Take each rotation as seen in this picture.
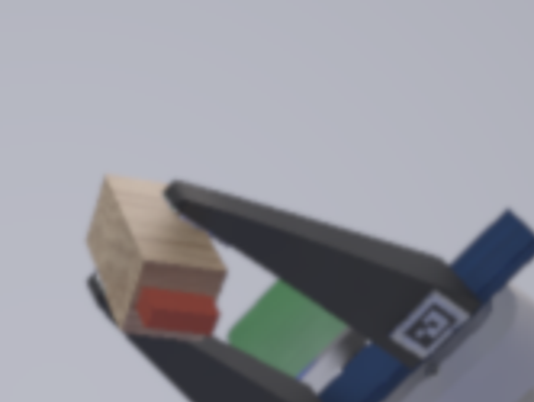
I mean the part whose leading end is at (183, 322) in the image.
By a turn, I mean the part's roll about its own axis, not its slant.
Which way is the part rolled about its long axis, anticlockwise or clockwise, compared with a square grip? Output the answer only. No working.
Anticlockwise
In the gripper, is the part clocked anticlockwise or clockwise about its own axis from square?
Anticlockwise
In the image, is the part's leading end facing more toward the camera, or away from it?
Toward
